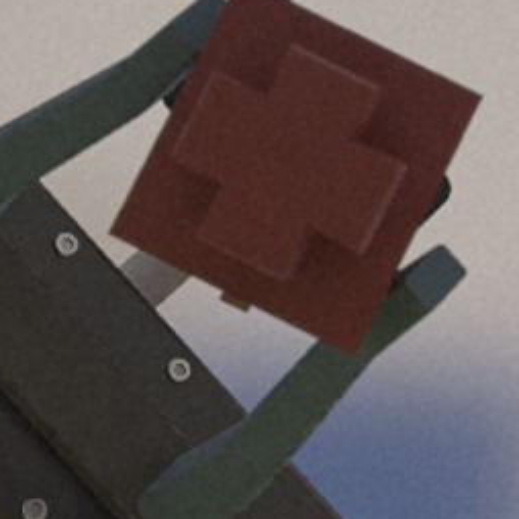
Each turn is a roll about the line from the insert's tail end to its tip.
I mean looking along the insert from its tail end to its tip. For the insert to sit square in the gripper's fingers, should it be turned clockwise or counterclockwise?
Counterclockwise
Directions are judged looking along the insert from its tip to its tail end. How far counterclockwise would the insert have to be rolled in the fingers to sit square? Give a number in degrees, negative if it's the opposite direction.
-22
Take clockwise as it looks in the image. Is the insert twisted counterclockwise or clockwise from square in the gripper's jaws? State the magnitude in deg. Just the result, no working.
22° counterclockwise
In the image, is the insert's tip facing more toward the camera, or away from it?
Toward
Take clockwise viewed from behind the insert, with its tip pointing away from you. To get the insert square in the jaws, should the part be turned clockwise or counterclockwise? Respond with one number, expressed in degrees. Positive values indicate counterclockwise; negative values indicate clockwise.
22
